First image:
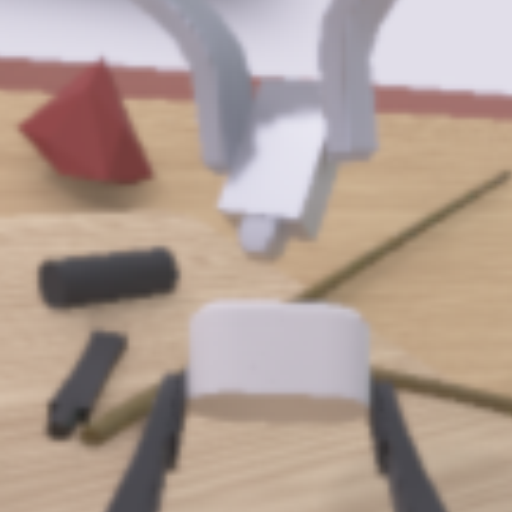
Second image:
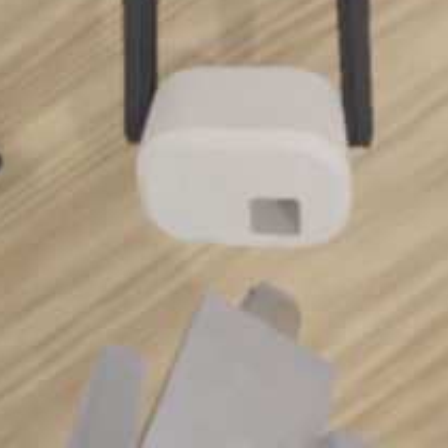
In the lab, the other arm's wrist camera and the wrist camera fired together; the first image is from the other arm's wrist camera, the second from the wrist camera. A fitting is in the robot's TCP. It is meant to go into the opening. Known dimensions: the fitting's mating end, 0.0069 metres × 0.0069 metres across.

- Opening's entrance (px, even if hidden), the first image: (254, 324)
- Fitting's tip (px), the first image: (256, 256)
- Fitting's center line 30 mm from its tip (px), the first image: (303, 112)
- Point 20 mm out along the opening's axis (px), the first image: (258, 218)
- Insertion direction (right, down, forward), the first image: [0.00, 0.97, -0.24]
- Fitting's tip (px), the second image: (272, 298)
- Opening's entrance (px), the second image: (274, 217)
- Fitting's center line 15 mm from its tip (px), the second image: (233, 424)
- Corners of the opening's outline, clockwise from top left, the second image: (247, 197), (299, 199), (301, 236), (251, 234)
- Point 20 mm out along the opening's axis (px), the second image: (271, 358)
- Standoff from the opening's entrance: 12.6 mm
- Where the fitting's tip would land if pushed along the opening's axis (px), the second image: (274, 217)
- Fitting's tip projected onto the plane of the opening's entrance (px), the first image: (254, 324)
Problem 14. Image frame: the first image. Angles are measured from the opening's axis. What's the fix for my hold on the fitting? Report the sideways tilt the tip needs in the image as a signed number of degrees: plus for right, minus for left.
15°
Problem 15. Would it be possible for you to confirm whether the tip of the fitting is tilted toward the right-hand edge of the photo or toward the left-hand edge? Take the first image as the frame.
It is tilted toward the left-hand edge.
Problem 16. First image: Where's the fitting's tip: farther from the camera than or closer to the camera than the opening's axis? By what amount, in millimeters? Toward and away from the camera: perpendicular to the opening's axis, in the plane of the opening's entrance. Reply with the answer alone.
0.0 mm
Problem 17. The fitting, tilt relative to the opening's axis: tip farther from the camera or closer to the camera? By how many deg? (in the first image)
0 deg
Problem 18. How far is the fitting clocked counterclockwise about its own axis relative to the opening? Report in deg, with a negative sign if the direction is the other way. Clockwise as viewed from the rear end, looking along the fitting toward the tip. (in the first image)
-24
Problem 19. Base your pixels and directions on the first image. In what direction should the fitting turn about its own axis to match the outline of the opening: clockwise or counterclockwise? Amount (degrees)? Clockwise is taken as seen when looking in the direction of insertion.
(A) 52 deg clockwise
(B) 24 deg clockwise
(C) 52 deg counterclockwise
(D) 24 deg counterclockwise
D
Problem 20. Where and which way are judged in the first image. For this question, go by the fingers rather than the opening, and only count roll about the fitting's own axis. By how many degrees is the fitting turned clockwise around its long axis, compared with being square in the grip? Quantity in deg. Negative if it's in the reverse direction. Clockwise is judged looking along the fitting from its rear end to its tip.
0
